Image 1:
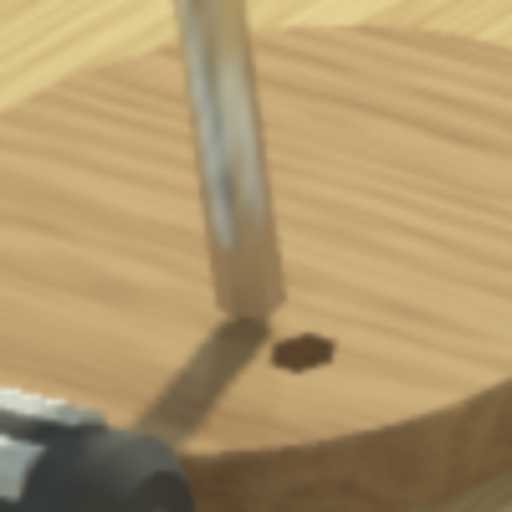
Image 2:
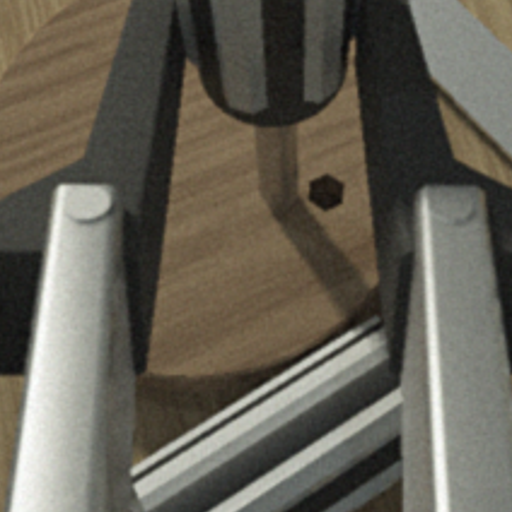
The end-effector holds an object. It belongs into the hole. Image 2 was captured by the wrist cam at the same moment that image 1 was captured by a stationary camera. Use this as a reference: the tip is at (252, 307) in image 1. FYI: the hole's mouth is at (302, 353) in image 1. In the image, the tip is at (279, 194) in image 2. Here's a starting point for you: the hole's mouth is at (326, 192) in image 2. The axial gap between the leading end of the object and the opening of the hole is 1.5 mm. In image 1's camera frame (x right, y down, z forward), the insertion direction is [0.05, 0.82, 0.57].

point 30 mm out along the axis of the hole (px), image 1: (266, 123)
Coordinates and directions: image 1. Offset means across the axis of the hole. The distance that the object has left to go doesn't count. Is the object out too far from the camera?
Yes
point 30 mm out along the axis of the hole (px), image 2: (333, 135)
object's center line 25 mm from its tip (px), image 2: (276, 144)
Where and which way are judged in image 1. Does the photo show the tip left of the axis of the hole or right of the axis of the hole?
left
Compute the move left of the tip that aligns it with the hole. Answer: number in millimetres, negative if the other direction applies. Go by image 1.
-4.7
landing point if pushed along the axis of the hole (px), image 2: (279, 197)
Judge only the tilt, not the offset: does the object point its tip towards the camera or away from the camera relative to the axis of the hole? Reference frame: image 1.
towards
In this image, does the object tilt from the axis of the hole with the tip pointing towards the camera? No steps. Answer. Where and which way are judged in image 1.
yes
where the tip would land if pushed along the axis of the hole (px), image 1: (254, 318)
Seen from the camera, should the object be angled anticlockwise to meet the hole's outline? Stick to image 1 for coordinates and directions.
Yes
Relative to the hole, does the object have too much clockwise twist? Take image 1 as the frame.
Yes.
